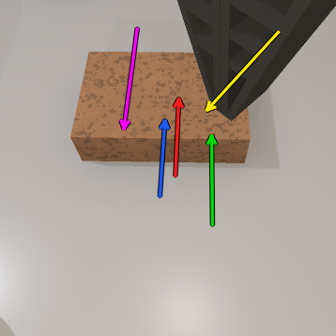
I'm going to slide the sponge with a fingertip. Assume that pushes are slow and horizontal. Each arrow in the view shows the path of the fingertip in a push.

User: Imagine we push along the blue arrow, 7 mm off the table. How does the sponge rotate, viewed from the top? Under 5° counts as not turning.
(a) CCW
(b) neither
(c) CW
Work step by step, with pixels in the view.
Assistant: The push goes from (159, 196) to (164, 120).
In the view, it goes mostly up.
The center of mass is at (164, 105). Projected to the push's height, it's at (165, 112).
The push's line passes through the center of mass.
Pushing up, through the center of mass, slides it with almost no turn.
Answer: b
